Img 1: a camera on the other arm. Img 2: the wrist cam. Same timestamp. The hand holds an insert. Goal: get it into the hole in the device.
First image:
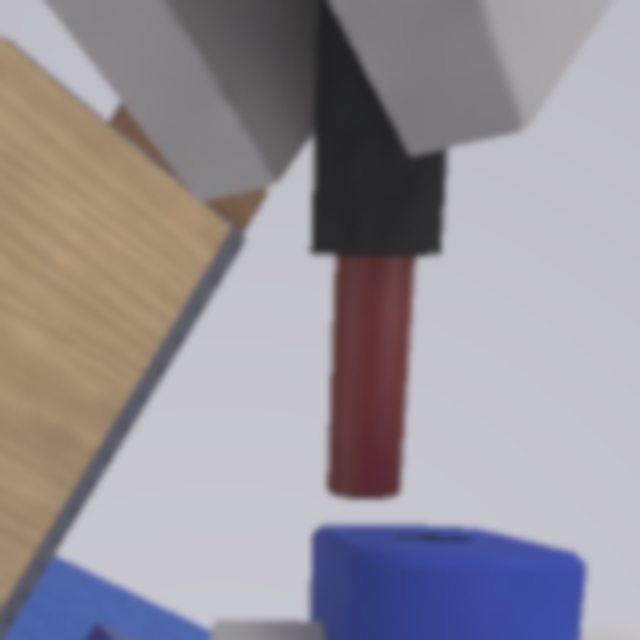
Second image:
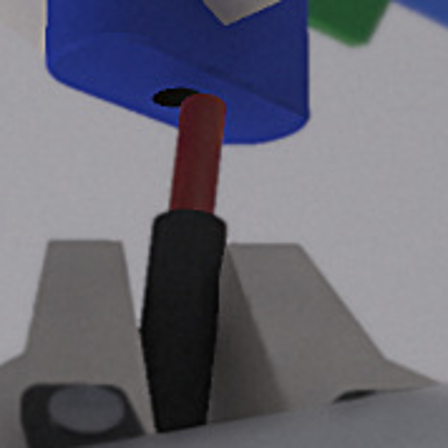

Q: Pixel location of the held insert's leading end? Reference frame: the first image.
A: (363,492)

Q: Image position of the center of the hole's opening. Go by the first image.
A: (433,538)

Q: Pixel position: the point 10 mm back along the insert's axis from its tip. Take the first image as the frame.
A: (372,309)

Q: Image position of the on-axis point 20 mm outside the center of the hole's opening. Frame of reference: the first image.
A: (457,174)

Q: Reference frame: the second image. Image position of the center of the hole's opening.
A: (176,97)

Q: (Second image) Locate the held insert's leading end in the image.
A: (203,105)

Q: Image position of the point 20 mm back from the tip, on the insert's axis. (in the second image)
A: (181,296)

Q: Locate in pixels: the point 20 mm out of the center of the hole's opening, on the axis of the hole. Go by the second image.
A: (176,287)

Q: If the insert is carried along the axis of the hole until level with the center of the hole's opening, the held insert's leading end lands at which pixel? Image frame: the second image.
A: (203,80)

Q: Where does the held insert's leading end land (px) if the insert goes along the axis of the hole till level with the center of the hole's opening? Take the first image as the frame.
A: (361,537)

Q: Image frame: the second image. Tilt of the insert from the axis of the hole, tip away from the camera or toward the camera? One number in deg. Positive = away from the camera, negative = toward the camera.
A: 9

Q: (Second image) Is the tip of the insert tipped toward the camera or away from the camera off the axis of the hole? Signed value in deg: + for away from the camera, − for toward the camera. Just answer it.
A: 9

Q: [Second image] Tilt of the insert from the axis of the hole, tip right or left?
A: Right

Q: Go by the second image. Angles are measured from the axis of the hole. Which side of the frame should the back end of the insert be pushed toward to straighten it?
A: Right

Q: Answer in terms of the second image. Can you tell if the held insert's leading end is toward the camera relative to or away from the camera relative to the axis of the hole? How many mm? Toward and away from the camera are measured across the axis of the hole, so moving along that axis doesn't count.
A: 4 mm toward

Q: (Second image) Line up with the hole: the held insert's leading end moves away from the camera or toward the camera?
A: Away
